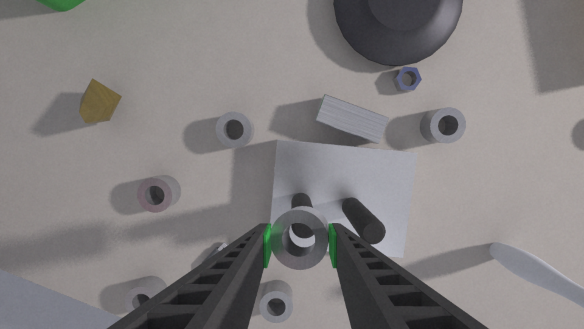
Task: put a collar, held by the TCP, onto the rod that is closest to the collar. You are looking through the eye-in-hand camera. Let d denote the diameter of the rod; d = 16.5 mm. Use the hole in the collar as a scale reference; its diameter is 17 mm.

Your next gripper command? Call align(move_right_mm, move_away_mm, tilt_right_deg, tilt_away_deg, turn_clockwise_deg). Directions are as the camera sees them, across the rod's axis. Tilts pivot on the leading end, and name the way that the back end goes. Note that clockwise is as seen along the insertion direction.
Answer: align(1.0, 0.5, 9, 10, 0)
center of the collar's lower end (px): (303, 232)
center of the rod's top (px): (304, 226)
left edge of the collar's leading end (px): (278, 235)
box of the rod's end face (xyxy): [294, 216, 314, 236]
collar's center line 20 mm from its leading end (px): (298, 239)
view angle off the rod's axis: 18°
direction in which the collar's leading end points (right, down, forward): [0.17, 0.04, 0.98]
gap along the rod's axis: 11.4 mm
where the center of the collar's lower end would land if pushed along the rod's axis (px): (303, 226)
